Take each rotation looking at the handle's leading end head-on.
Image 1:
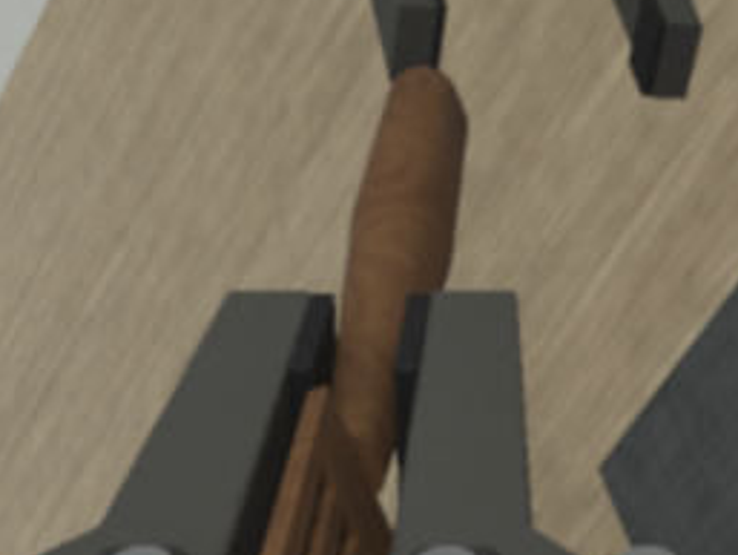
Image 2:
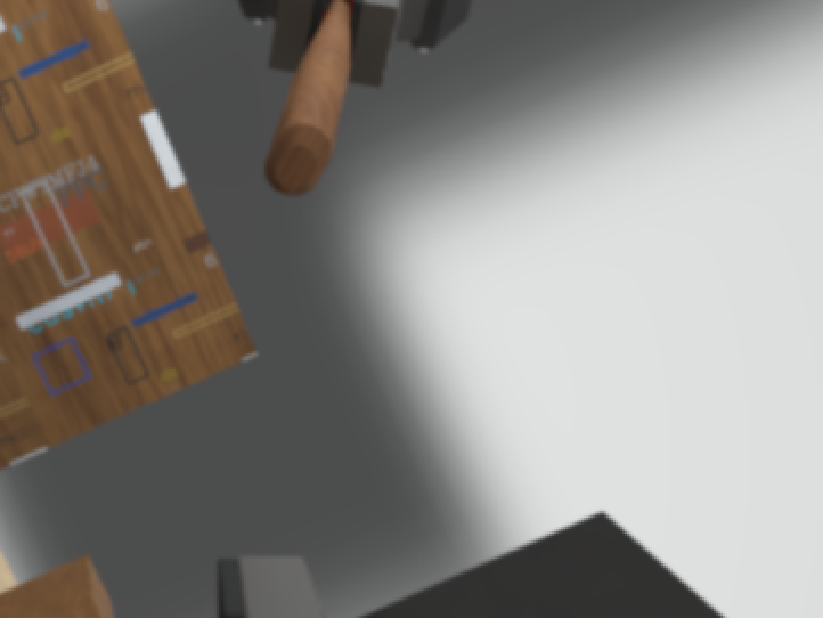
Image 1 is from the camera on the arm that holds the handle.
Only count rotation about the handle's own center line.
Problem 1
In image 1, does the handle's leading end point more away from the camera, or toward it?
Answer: away
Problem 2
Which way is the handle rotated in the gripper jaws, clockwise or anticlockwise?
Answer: clockwise
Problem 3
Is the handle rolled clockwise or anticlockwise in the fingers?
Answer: clockwise
